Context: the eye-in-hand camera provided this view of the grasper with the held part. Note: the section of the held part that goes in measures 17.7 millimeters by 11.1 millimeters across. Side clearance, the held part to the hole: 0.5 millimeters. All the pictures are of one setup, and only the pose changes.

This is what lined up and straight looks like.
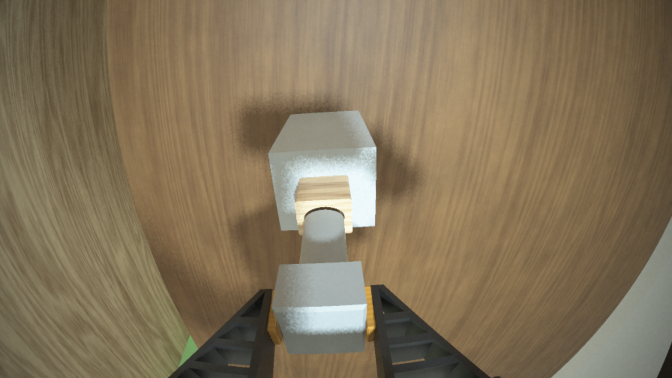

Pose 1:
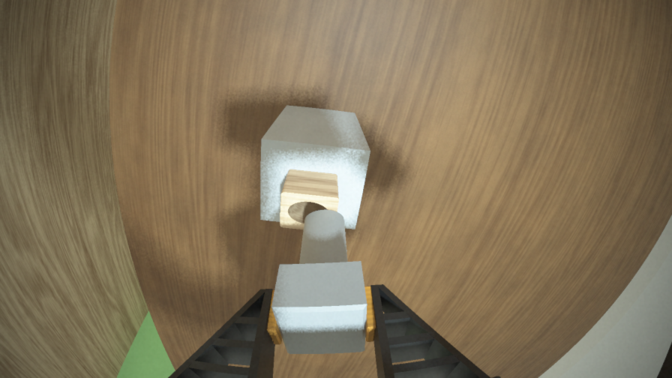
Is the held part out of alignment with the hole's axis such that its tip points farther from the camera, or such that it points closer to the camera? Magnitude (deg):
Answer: 0°
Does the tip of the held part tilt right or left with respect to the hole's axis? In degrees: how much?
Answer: 0°
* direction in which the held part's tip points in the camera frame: [-0.02, -0.46, 0.89]

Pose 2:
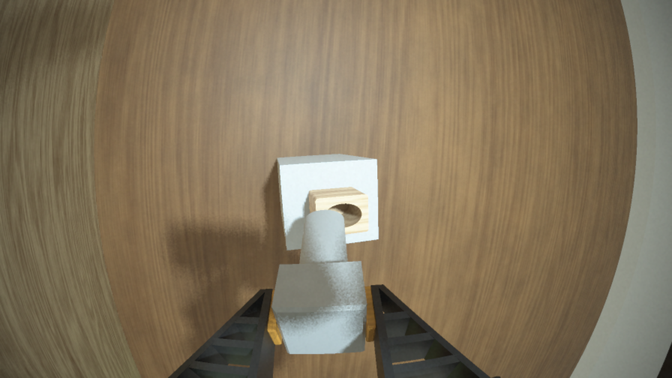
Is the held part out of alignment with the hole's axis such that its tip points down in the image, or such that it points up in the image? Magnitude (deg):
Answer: 18° up
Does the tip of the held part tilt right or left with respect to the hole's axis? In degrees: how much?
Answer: 11° right
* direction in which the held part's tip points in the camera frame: [-0.02, -0.46, 0.89]

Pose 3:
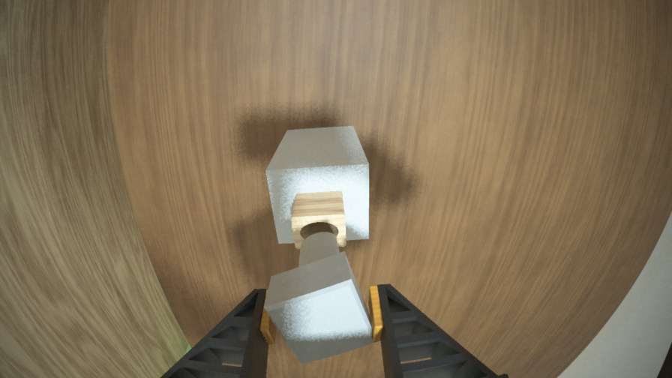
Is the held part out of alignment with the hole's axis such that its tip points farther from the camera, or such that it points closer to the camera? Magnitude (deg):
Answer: 13° farther
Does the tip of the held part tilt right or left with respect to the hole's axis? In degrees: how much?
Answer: 2° left
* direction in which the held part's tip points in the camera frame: [-0.08, -0.22, 0.97]

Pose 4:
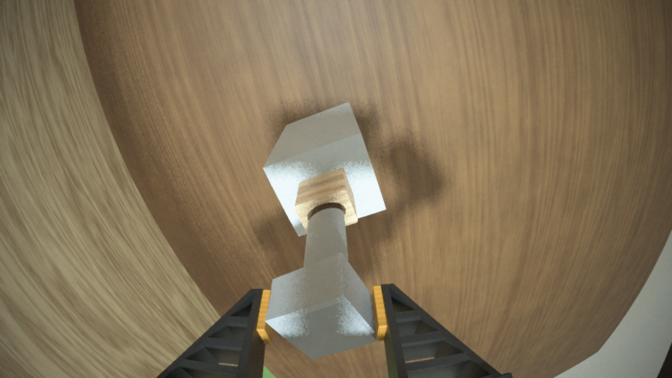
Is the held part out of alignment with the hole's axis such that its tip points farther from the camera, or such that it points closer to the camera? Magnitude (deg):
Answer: 0°
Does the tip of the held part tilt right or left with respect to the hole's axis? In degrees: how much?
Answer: 0°
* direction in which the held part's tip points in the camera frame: [-0.02, -0.46, 0.89]

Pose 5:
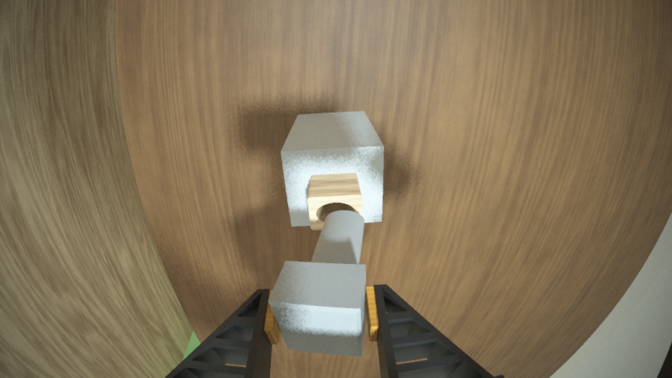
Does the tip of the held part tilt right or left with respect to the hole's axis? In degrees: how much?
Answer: 10° right
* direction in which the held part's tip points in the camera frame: [0.15, -0.46, 0.88]

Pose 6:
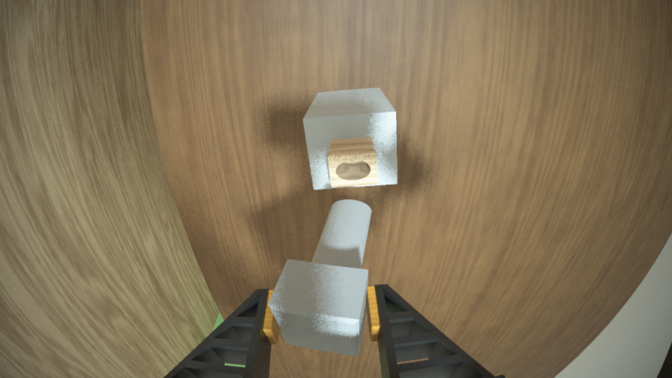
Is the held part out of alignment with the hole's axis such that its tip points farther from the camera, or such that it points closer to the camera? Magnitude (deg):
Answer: 5° closer
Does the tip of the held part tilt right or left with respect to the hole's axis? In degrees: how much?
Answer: 10° right
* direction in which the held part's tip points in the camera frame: [0.21, -0.56, 0.80]

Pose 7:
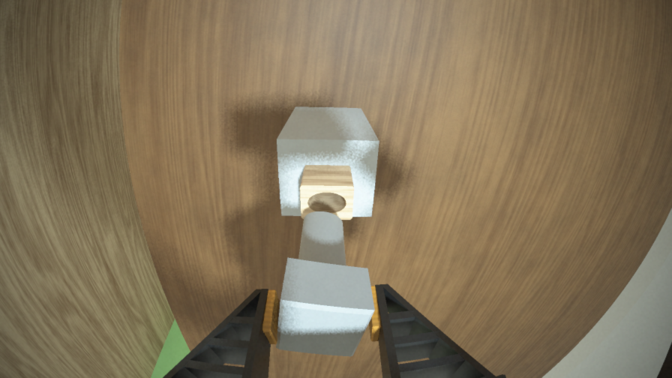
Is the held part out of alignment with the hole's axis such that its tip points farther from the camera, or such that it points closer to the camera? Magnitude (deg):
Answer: 1° farther
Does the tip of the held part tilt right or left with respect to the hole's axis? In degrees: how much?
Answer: 0°
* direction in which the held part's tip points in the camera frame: [-0.02, -0.44, 0.90]
